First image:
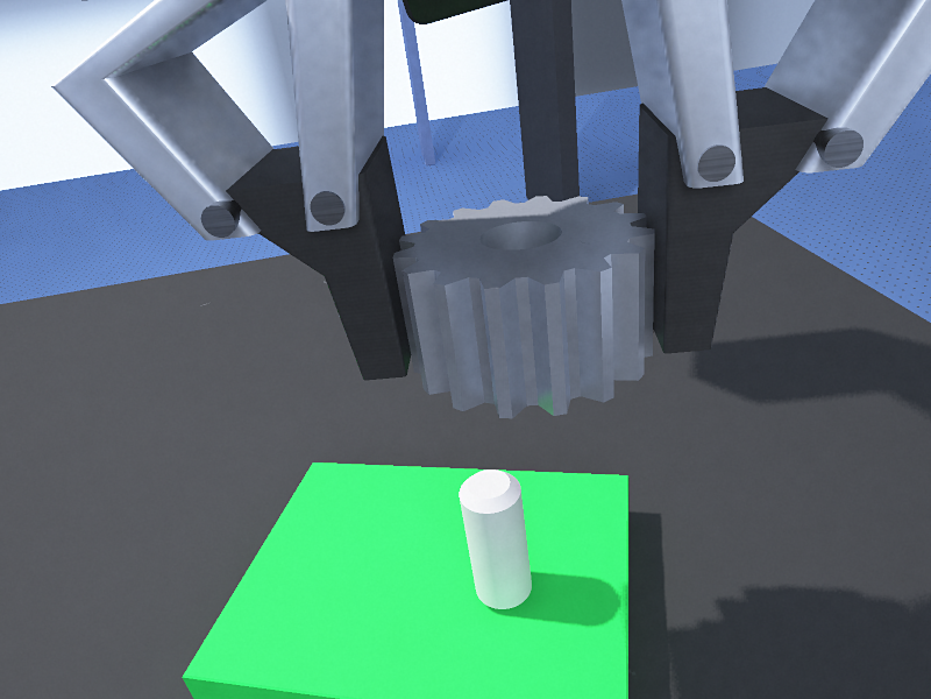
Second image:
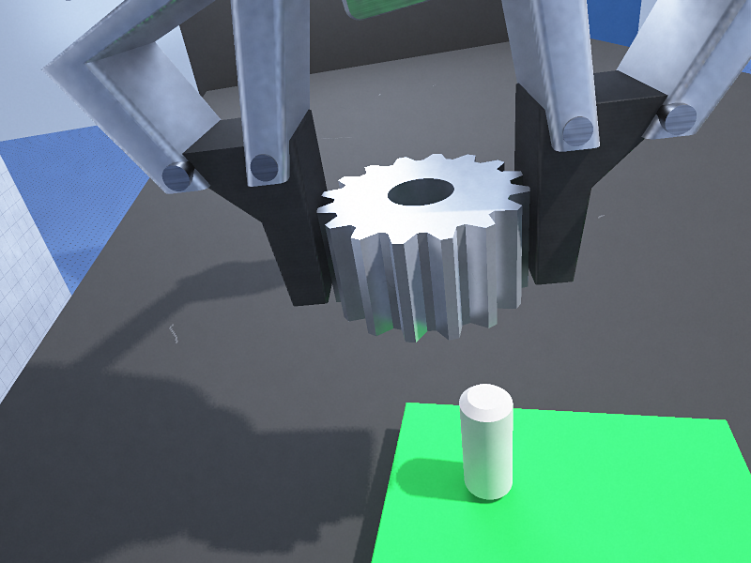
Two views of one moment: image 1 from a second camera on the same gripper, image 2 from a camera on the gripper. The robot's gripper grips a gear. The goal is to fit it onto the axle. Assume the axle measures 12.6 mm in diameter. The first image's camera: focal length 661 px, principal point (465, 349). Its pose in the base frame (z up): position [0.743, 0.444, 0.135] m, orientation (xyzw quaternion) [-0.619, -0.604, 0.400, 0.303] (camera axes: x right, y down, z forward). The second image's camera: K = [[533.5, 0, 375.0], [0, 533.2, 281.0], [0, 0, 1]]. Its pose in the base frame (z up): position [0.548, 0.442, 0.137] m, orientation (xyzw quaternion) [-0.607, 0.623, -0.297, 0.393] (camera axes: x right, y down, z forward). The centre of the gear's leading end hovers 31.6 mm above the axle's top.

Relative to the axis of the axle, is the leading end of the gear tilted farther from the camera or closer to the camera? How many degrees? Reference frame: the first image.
Closer, 1°
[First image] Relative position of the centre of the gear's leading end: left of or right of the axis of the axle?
Right
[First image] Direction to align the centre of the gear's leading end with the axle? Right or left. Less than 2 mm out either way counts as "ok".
Left
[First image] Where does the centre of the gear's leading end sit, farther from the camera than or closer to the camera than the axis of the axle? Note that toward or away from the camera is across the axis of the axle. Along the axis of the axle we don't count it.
Closer
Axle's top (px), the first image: (488, 483)
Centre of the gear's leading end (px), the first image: (530, 350)
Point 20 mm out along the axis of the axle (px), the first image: (476, 401)
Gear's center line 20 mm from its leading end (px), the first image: (520, 238)
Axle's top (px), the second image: (485, 396)
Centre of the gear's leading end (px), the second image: (429, 281)
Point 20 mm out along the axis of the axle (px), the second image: (483, 328)
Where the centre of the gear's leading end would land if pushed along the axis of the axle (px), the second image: (439, 391)
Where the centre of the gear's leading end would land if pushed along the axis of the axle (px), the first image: (543, 489)
